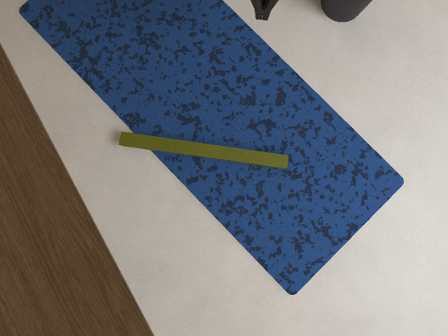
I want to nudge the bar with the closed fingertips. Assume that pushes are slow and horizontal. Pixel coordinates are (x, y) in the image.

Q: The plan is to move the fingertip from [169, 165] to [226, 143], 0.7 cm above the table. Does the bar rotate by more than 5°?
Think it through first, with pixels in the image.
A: In the image, it goes mostly right.
The center of mass is at [204, 150].
The push's line passes through the center of mass.
Pushing right, through the center of mass, slides it with almost no turn.
Answer: No.
